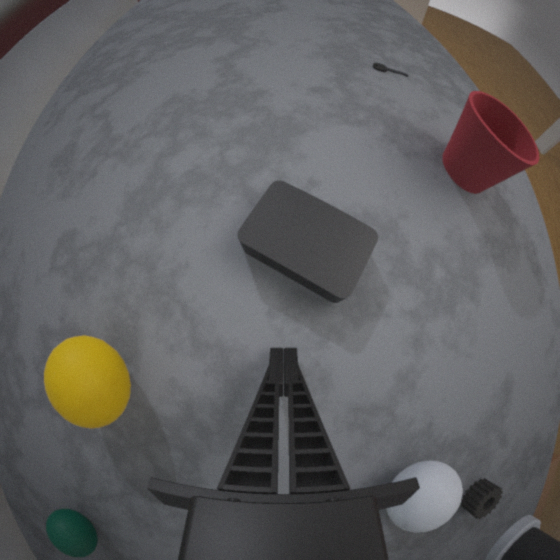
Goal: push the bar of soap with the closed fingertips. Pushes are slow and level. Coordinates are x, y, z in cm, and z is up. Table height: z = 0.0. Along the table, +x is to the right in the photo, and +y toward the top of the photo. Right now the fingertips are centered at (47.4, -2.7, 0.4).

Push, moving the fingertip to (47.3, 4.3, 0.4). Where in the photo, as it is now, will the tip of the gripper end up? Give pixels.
(281, 251)

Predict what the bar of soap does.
It slides, and turns clockwise by about 20° (seen from above).
